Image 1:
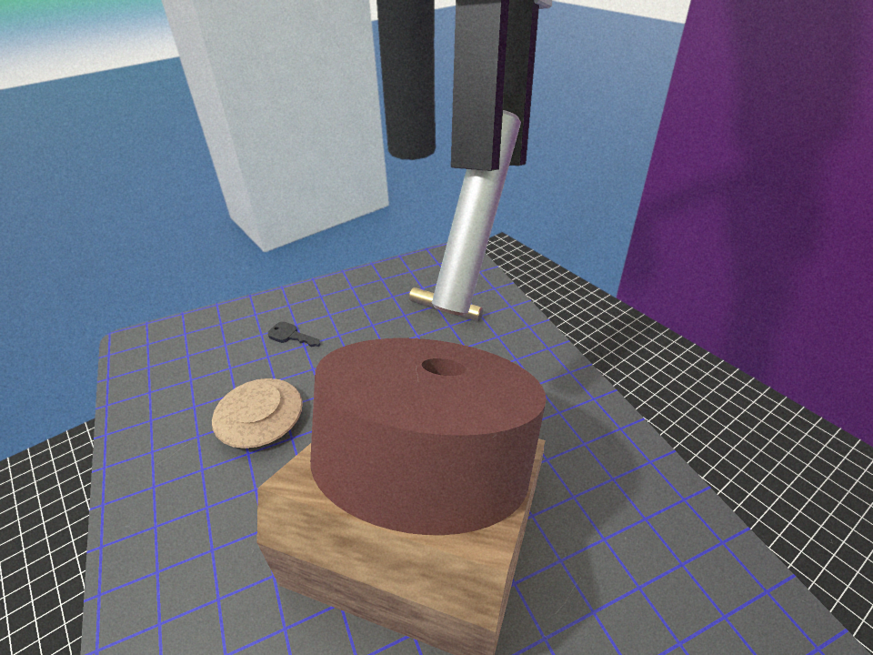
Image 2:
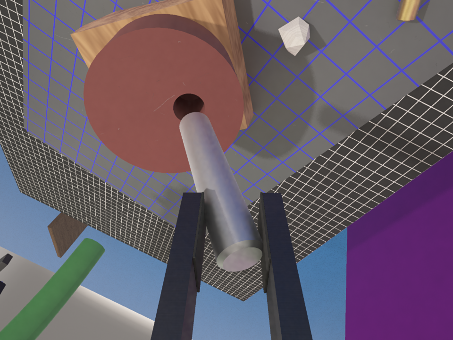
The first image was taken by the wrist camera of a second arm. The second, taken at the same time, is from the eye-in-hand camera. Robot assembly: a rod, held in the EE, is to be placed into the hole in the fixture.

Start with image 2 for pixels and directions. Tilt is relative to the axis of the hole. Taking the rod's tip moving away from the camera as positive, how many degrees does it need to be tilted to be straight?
3°
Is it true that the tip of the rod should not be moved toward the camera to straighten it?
Yes
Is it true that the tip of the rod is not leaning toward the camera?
No
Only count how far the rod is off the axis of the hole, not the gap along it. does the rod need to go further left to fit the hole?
yes
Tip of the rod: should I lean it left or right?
Right.
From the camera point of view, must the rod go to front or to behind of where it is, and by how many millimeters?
To behind, 3 mm
